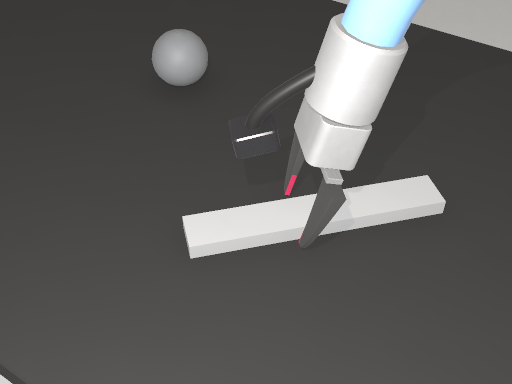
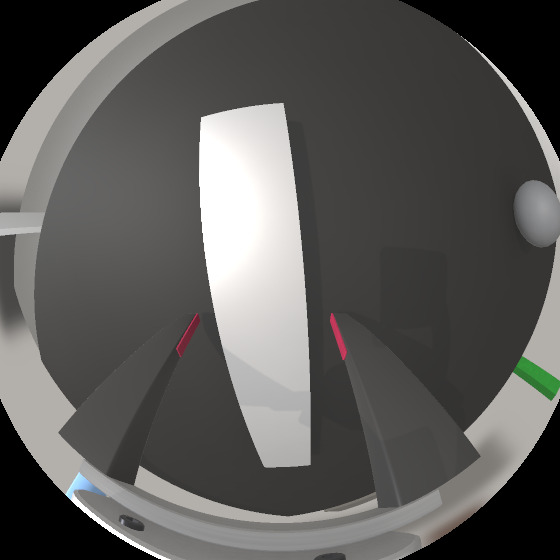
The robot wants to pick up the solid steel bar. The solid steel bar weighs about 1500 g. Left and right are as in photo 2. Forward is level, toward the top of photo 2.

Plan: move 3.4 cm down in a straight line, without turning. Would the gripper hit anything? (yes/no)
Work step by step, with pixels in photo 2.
Path of the gripper's tip: (262, 318) to (267, 299)
Height above the table: 0.9 cm to -2.5 cm
After 0.9 cm, a finger hits the table at (326, 315).
Answer: yes
